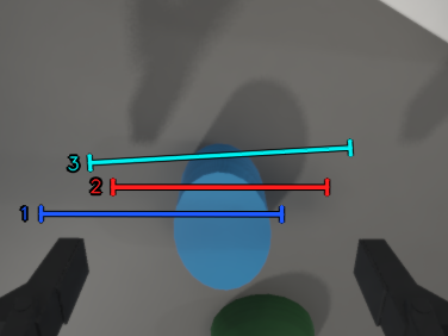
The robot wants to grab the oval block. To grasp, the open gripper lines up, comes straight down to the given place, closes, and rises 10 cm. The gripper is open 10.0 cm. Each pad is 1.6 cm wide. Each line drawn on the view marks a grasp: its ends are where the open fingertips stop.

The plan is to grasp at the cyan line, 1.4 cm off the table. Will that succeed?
No.
